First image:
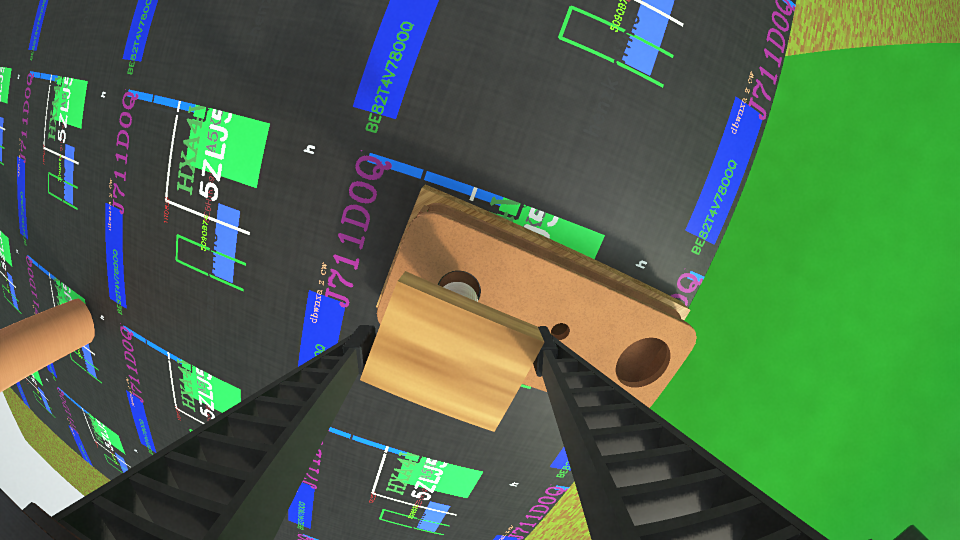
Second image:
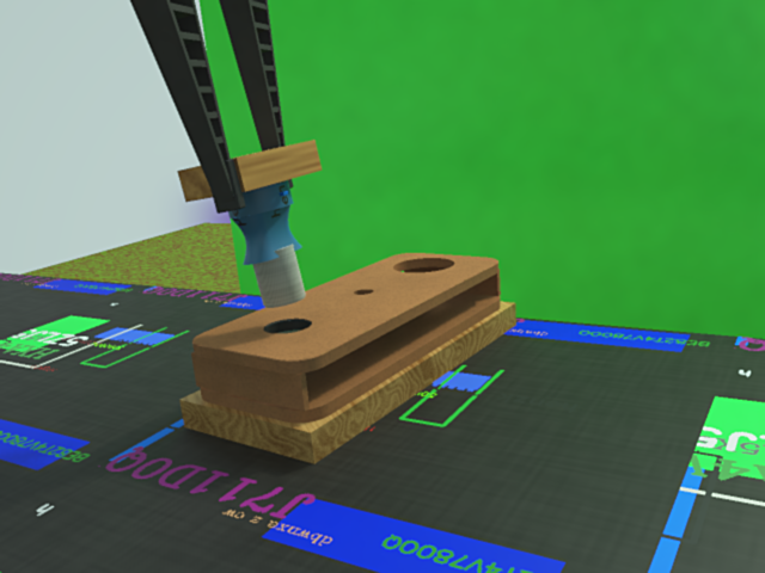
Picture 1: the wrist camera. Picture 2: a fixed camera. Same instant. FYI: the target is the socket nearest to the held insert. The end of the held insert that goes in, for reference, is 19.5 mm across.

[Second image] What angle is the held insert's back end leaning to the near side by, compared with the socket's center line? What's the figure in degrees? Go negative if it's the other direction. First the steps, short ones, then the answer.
If it were straight, the held insert would be seen about 75° from end-on
It's seen about 79° from end-on
Its back end leans 79 - 75 = 4° to the far side, so its tip points to the near side
Answer: -4
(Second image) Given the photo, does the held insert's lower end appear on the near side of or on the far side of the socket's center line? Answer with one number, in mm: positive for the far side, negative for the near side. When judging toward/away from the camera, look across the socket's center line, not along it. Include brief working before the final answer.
The second image: tip at (284, 301), socket at (287, 325)
The first image: tip at (457, 301), socket at (458, 291)
Let g be the gap along the axis, d the offset away from the second image's camera, and s the offset to the right in the second image
s ≈ 0.1 mm
In the second image it looks 11.1 mm out along the axis: 0.96 g + 0.29 d = 11.1
In the first image it looks 0.0 mm across the axis (right is positive): 0.88 d + 0.48 s = 0.0
Solving: g = 11.6 mm, d = -0.1 mm
Answer: -0.1
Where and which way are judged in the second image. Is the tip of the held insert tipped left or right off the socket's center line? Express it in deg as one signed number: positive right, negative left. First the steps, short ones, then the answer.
Tip at (284, 301)
50 mm back along its center line: (257, 192)
If it were straight, that would be at (271, 190)
The difference has a component of 14.1 px left
At about 2.33 px/mm, that's 14.1 / 2.33 = 6.1 mm
Its back end leans asin(6.1 / 50) = 7° that way, so its tip points right
Answer: 7
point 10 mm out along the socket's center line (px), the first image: (457, 299)
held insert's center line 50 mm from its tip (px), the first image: (451, 342)
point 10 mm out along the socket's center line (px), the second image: (285, 304)
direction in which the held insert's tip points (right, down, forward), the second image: [0.21, 0.95, 0.23]
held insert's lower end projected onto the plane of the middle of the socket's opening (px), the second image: (288, 325)
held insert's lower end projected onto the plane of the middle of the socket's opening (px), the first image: (458, 291)
